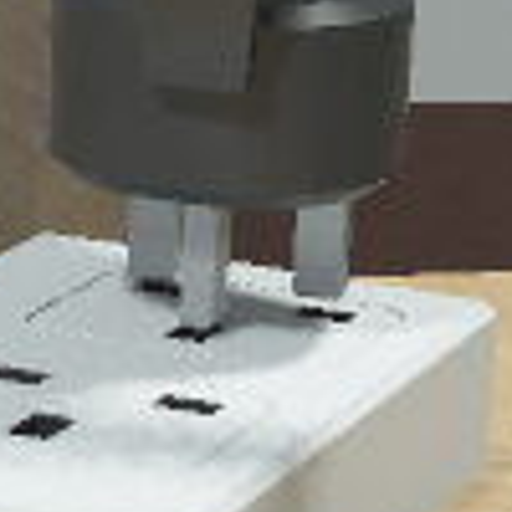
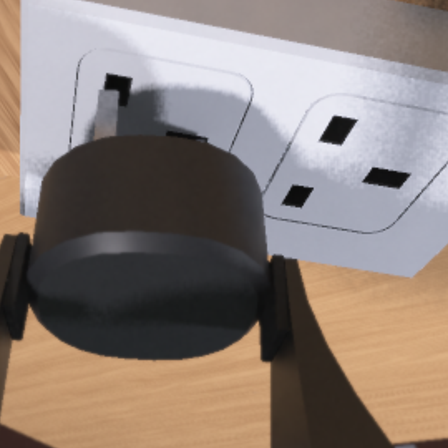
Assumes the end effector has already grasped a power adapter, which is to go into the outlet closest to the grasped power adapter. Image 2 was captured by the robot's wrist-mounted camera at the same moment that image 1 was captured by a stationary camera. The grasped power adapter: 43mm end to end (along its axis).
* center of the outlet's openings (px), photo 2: (152, 137)
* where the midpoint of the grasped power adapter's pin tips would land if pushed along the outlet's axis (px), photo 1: (217, 317)
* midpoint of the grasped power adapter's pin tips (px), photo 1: (217, 305)

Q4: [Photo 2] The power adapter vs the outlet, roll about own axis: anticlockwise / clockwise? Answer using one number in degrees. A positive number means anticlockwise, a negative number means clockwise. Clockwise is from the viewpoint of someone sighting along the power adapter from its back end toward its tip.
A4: 7

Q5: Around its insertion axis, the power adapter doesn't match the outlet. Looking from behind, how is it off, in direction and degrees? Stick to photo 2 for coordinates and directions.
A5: Counter-clockwise by 7°
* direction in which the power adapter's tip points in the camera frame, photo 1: [-0.05, 0.99, 0.16]
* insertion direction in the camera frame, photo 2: [0.07, -0.84, 0.53]
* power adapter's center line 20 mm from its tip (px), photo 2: (149, 213)
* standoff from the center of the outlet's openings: 2 mm
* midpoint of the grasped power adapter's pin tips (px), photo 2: (151, 142)
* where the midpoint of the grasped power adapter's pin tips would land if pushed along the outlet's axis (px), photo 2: (151, 137)
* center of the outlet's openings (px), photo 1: (217, 317)
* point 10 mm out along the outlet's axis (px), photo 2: (149, 170)
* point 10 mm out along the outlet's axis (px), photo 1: (222, 240)
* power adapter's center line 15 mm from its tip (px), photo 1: (224, 190)

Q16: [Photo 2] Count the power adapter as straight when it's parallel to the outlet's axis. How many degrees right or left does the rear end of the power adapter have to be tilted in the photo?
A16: 2° left.

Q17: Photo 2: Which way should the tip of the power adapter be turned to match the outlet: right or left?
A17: Right
